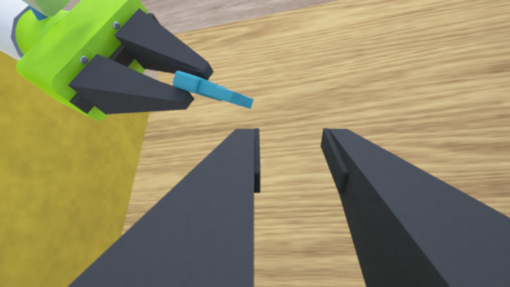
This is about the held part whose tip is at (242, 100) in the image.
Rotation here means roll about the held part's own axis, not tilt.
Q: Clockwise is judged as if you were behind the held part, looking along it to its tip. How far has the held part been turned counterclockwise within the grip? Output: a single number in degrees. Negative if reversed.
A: -28

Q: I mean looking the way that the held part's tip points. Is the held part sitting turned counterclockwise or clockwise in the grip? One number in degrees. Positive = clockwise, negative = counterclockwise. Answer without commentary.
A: +28

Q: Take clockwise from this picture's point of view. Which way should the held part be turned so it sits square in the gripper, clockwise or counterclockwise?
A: Clockwise
